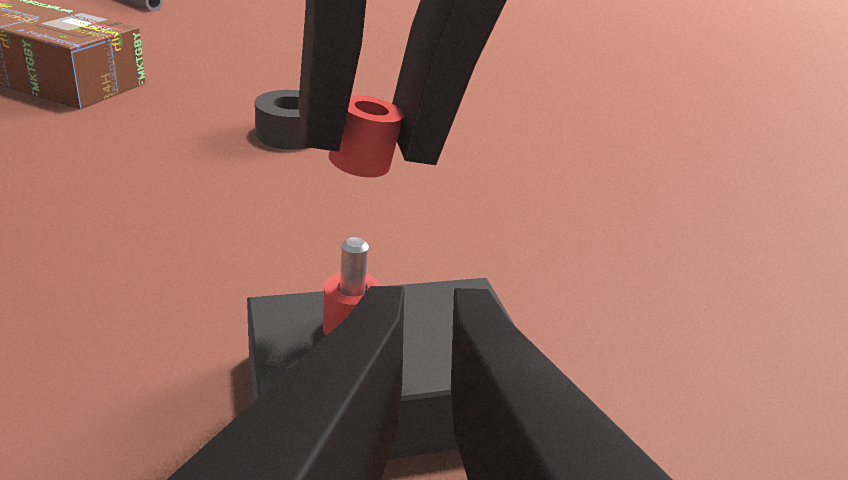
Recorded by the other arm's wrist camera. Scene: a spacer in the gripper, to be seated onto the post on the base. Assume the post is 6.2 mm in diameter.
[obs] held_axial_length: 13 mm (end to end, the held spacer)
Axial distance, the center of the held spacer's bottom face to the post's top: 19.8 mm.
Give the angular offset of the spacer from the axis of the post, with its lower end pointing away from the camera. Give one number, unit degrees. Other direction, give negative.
-1
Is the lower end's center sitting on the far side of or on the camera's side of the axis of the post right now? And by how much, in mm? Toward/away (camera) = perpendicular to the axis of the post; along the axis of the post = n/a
Far side, 1 mm
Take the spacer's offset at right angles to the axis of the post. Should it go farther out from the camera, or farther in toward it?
Farther in toward the camera, 1 mm.
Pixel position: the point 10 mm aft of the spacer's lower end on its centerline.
(368, 121)
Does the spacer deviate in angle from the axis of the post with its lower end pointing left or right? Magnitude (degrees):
Left, 9°
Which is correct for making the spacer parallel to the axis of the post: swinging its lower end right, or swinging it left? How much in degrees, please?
Right, 9°
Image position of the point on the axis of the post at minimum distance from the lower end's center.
(360, 165)
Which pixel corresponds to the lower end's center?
(359, 163)
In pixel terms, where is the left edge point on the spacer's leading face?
(328, 156)
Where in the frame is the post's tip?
(355, 242)
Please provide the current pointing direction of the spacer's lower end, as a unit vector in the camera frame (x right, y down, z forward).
[-0.25, 0.83, 0.49]
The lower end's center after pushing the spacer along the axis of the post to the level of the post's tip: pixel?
(354, 239)
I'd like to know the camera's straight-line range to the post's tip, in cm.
16.2 cm
